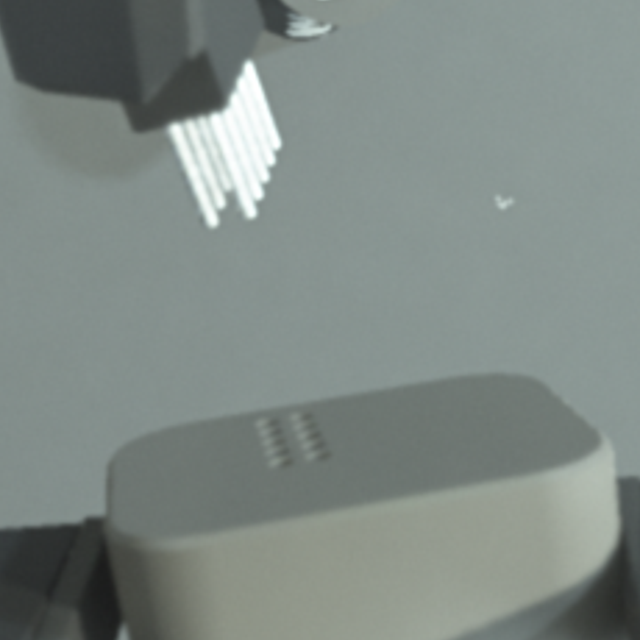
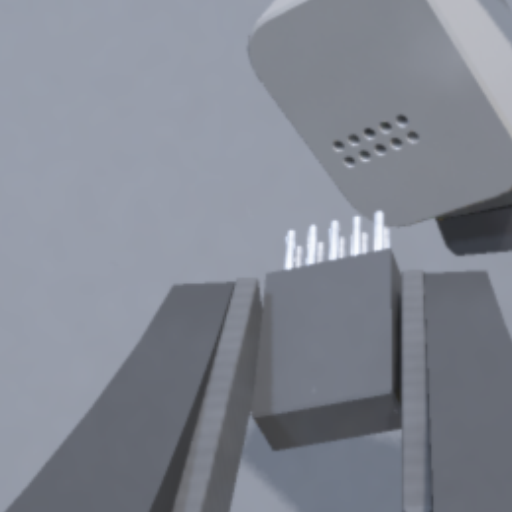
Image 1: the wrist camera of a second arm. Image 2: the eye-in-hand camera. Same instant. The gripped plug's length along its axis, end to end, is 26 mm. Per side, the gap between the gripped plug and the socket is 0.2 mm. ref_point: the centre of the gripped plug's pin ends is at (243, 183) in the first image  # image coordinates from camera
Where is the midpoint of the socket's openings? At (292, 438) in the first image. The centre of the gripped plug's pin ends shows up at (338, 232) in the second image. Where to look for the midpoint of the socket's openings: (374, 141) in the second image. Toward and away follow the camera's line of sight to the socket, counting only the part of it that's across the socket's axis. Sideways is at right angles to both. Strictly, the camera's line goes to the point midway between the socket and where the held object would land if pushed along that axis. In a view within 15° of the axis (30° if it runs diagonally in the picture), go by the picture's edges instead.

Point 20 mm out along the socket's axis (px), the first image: (245, 153)
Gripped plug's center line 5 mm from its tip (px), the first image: (216, 113)
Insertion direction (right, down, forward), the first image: [0.12, 0.93, 0.34]
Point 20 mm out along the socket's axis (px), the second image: (316, 242)
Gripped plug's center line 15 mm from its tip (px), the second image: (334, 332)
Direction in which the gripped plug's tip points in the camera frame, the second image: [0.00, -0.71, 0.71]
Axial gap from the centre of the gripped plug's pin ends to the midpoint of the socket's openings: 18 mm
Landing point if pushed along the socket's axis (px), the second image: (389, 140)
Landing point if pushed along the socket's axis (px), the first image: (287, 447)
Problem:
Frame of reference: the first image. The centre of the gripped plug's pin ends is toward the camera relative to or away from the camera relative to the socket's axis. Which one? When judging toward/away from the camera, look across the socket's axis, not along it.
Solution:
Toward
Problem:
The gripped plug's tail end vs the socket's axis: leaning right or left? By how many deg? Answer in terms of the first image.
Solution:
11° left
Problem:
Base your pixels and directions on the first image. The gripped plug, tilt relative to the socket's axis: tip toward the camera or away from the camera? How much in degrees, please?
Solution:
15° away
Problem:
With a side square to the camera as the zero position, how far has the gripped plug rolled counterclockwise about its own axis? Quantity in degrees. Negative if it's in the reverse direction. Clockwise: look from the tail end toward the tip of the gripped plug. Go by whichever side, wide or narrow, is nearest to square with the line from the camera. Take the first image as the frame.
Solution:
-18
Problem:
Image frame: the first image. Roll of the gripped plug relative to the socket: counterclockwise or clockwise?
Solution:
Clockwise
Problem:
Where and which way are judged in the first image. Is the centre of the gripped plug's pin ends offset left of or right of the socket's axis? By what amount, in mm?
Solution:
0 mm
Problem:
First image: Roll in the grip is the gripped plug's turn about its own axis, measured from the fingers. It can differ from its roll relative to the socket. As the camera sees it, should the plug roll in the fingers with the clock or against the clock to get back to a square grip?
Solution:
with the clock
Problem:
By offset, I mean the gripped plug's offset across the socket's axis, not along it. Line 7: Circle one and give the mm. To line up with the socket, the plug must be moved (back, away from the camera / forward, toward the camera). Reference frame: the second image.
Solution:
Back, away from the camera, 1 mm
